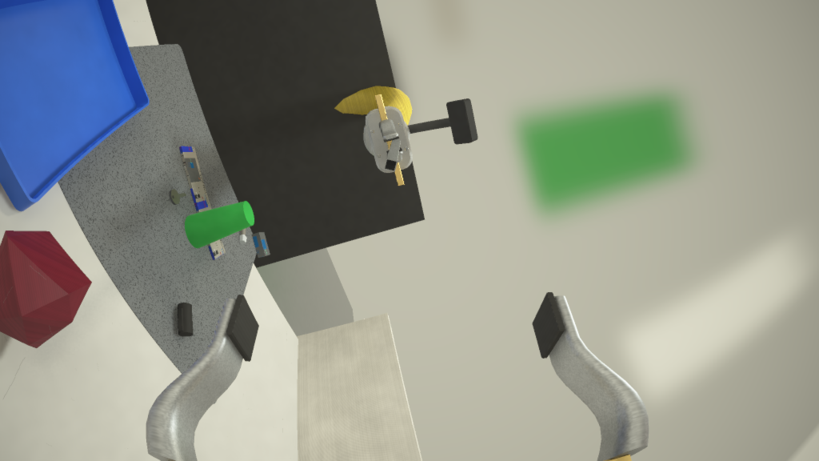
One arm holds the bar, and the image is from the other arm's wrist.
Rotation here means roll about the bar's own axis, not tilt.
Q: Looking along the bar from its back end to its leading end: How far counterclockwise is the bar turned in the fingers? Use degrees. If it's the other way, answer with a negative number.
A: 28

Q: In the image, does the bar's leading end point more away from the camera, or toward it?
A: Toward

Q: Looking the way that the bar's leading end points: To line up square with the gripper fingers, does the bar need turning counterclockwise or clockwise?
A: Clockwise
